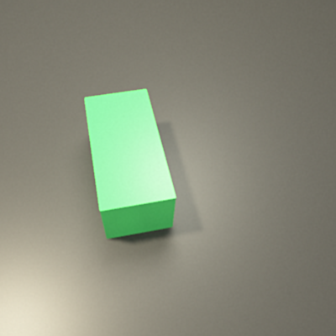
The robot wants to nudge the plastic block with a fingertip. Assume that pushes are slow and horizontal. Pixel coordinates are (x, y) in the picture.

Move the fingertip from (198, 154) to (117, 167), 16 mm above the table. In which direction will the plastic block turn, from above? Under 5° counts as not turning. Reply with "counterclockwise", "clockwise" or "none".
none

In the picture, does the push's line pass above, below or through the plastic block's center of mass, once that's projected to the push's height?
Through it
